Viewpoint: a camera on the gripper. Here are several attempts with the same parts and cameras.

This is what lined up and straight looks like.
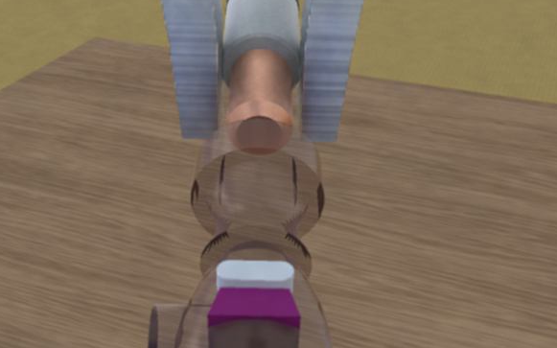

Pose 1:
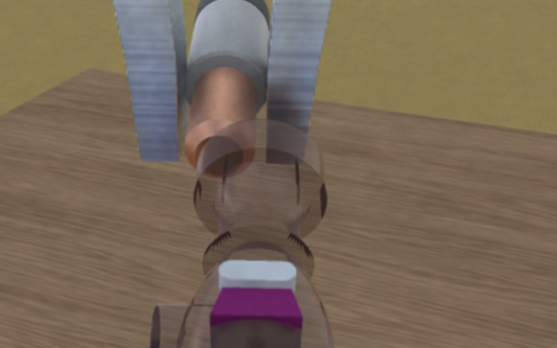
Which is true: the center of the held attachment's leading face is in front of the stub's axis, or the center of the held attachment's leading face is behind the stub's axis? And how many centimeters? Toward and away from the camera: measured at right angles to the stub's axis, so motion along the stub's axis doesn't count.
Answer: behind, 0.11 cm
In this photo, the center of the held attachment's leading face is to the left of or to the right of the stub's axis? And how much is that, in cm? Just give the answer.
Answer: right, 0.74 cm
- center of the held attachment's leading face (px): (261, 170)
